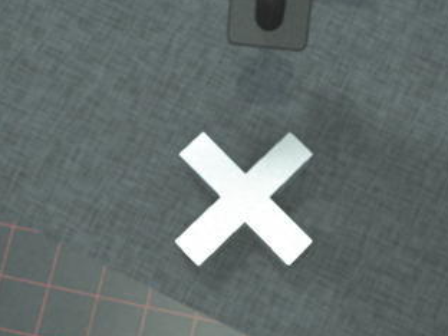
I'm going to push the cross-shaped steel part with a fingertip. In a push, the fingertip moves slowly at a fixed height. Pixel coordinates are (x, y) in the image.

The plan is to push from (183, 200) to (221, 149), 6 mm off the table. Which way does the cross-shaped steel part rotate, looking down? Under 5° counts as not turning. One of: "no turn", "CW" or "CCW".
CW
